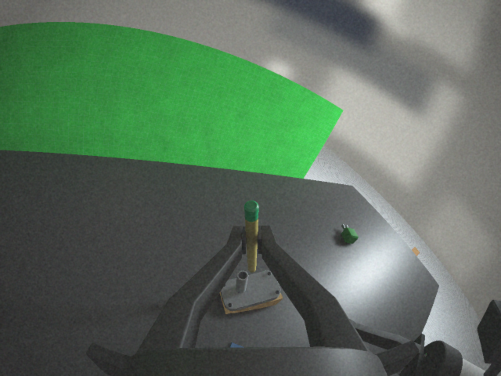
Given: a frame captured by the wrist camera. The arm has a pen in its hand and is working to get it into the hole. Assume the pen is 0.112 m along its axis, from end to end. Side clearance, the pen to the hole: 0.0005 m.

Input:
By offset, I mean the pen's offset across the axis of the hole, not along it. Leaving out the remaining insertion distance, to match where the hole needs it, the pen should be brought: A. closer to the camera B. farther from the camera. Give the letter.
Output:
A

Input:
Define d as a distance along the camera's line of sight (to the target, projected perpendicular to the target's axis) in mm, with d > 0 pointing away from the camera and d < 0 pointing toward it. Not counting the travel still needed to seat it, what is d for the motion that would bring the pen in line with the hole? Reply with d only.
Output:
-3

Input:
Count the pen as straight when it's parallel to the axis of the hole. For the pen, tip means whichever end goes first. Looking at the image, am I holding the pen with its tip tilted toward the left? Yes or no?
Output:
No

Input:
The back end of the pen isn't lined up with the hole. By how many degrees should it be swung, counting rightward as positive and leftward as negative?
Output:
+4.2°

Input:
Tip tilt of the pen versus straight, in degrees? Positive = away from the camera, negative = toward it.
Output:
+10.5°

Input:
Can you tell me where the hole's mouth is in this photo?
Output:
[242, 275]

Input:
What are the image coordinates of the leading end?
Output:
[252, 272]

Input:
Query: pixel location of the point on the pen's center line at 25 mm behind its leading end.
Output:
[251, 264]

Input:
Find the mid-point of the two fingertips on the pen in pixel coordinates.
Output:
[251, 233]

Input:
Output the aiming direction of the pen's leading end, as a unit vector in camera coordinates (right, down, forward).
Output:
[0.01, 0.66, 0.75]

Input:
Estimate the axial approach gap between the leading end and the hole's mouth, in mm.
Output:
3

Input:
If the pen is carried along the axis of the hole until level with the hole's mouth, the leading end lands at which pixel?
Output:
[251, 273]

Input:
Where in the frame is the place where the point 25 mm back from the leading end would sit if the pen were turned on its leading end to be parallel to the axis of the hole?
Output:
[254, 260]
